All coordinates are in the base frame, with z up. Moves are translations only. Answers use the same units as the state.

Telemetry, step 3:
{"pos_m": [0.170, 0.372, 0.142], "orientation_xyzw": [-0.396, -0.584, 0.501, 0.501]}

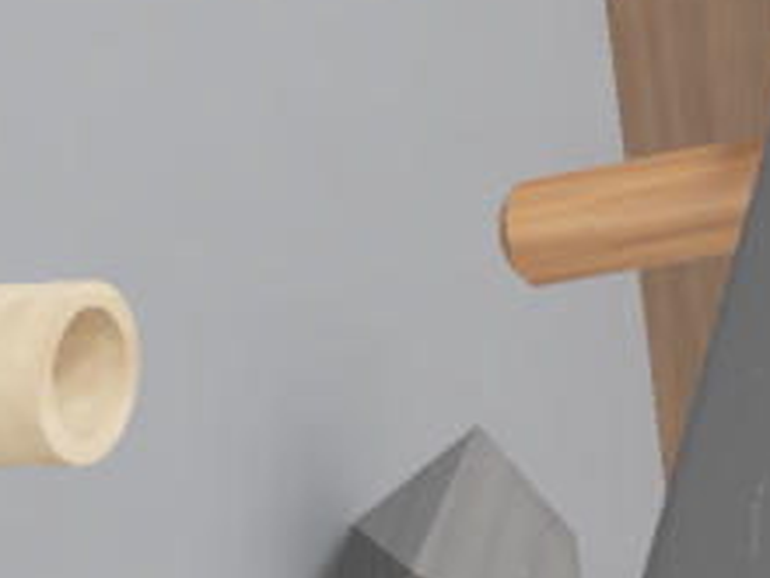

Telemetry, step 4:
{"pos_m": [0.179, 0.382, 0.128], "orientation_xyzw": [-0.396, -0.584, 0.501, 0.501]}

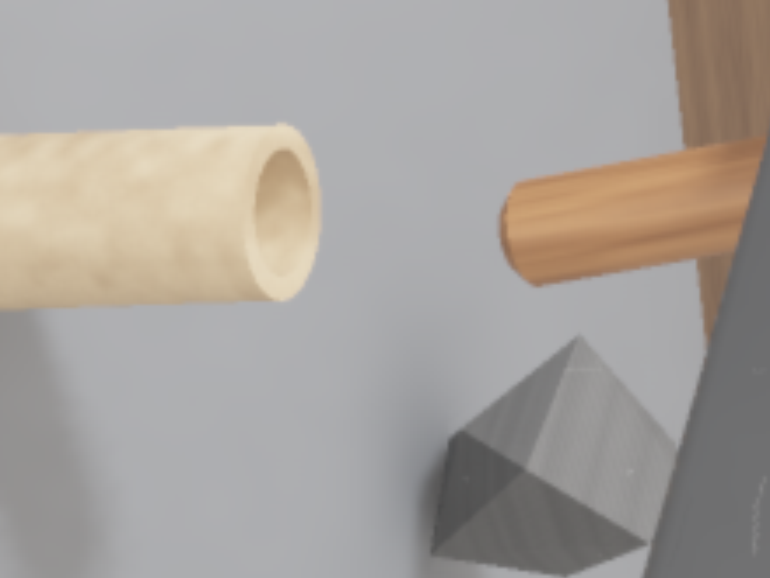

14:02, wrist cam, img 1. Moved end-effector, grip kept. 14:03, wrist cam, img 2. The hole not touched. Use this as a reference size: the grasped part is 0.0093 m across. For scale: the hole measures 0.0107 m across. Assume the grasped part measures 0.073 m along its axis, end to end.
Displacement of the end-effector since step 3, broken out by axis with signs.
[0.009, 0.010, -0.014]

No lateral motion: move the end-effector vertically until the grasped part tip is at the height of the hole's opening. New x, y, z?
[0.179, 0.382, 0.110]
